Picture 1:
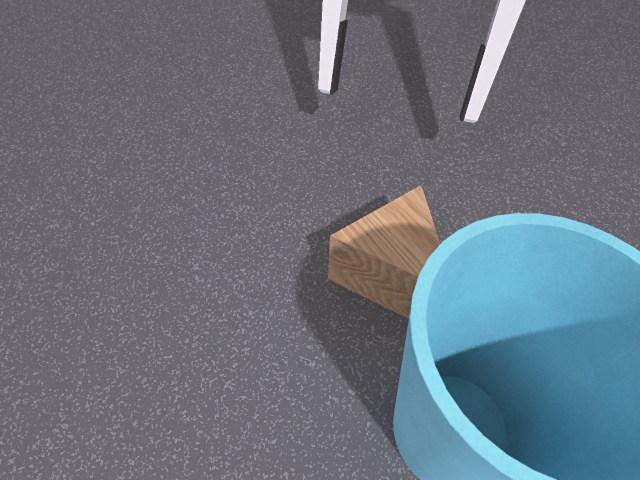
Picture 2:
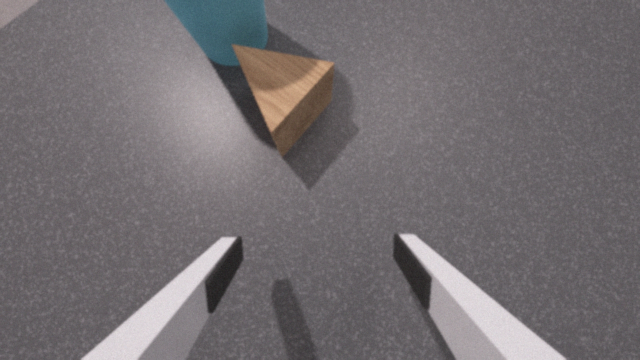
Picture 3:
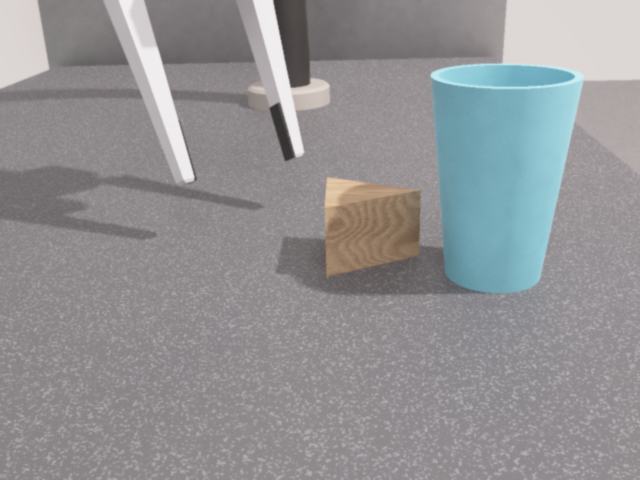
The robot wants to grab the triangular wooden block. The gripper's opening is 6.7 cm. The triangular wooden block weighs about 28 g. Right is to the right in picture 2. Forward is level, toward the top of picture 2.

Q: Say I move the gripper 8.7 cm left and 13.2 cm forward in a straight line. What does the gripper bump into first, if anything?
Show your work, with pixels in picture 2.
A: Path of the gripper's tip: (318, 246) to (165, 6)
Height above the table: 3.4 cm to 3.4 cm
After 7.9 cm, a finger hits the triangular wooden block at (299, 100).
Answer: The triangular wooden block
